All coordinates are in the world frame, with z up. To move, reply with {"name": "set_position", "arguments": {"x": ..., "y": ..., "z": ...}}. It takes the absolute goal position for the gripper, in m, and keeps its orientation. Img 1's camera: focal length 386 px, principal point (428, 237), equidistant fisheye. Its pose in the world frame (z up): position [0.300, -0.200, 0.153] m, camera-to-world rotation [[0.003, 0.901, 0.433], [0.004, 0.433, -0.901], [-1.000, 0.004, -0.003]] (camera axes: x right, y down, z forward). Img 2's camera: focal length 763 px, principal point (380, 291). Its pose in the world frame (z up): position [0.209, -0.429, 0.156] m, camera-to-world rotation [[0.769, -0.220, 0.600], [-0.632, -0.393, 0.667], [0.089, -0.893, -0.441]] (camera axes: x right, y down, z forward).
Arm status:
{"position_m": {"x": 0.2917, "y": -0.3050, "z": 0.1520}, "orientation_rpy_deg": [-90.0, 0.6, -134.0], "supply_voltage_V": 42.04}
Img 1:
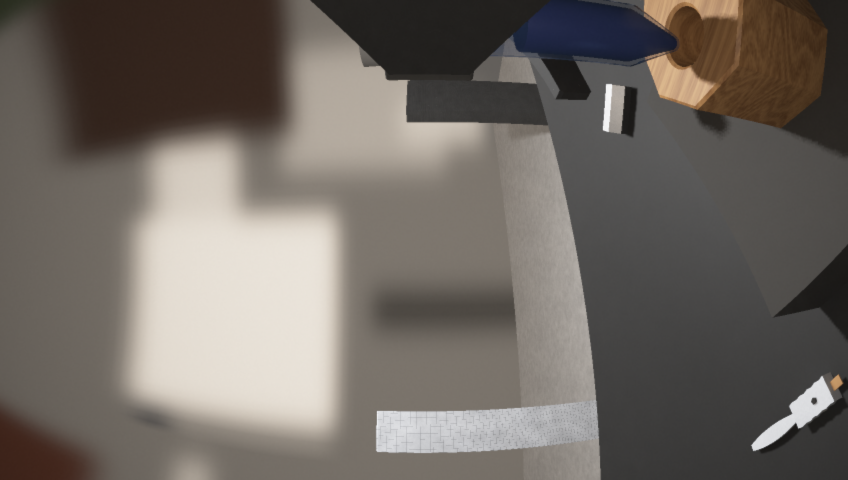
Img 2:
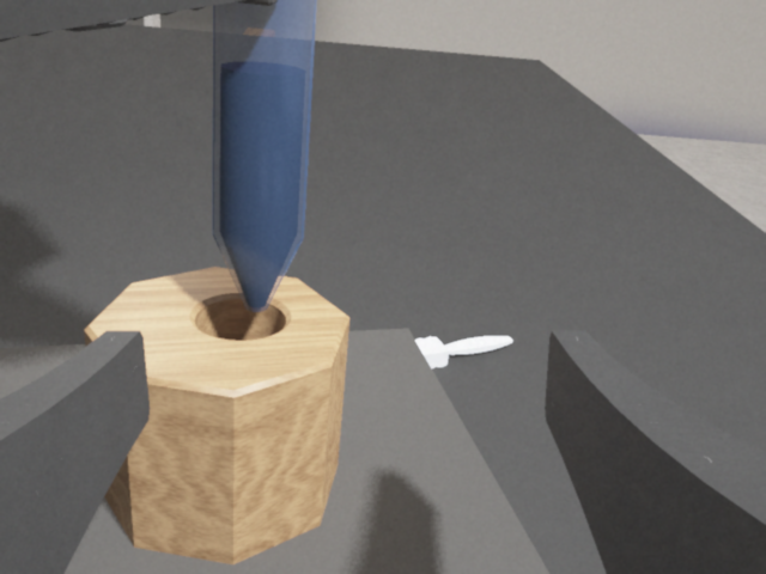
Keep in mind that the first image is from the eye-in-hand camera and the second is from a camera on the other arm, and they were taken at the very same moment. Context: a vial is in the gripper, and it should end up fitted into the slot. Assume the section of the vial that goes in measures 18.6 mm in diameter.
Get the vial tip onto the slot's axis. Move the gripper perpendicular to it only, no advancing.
{"name": "set_position", "arguments": {"x": 0.2887, "y": -0.3037, "z": 0.1520}}
